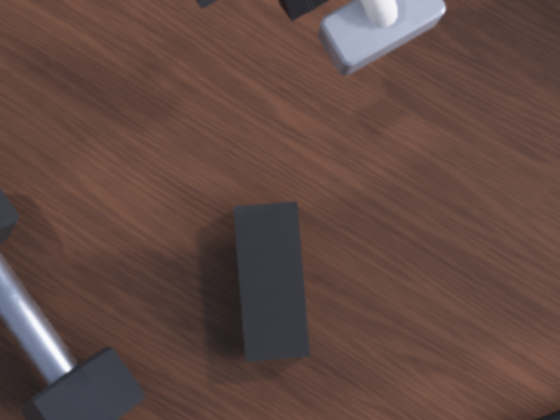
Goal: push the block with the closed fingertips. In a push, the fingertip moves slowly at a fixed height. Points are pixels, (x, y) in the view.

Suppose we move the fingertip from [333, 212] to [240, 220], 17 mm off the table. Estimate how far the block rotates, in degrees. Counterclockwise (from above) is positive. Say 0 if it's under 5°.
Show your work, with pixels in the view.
In the view, it goes mostly left.
The center of mass is at [271, 281].
The push's line passes above the center of mass.
Pushing left, above the center of mass, turns it counterclockwise.
Answer: 43
